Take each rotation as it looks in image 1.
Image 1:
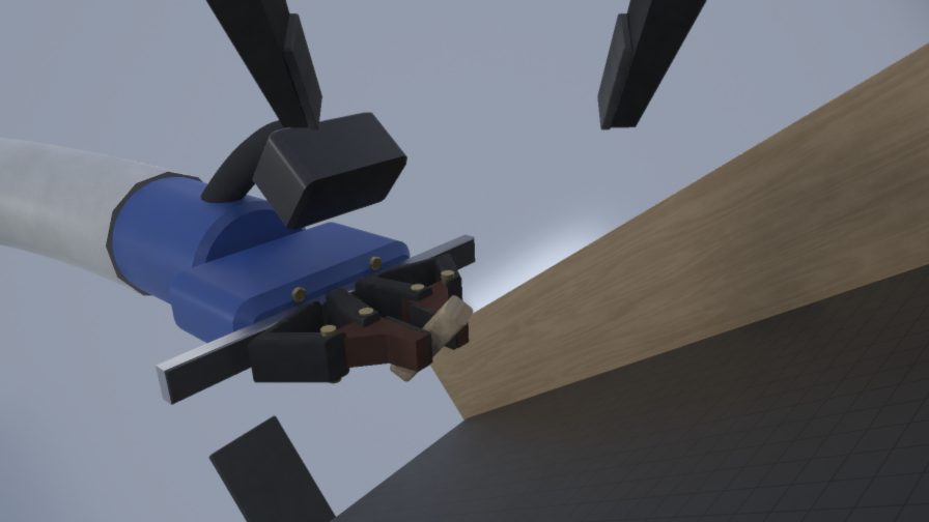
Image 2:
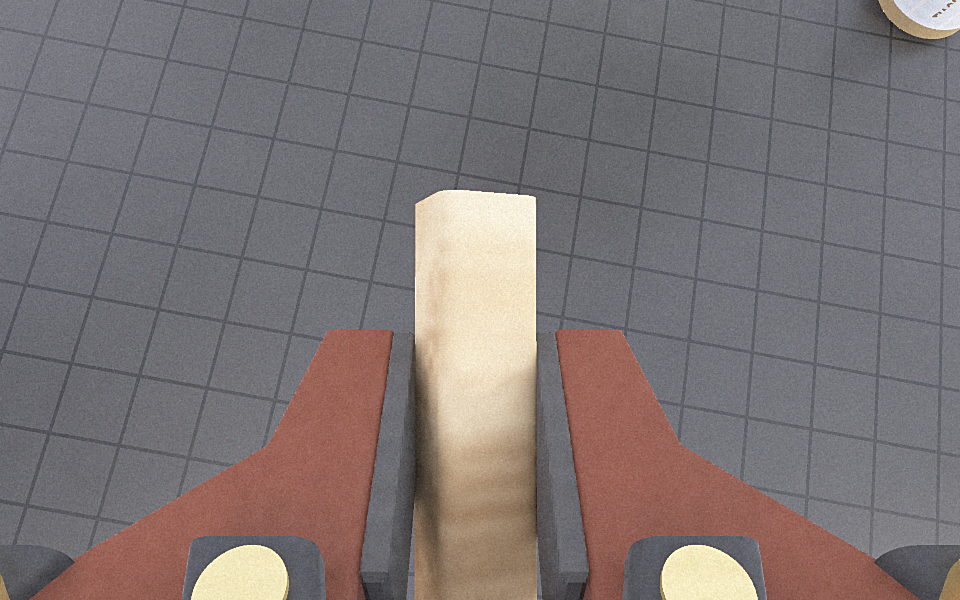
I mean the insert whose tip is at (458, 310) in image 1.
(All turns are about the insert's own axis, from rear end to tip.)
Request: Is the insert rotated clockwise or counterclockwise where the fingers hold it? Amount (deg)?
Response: 23° counterclockwise
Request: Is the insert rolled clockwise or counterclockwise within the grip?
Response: counterclockwise
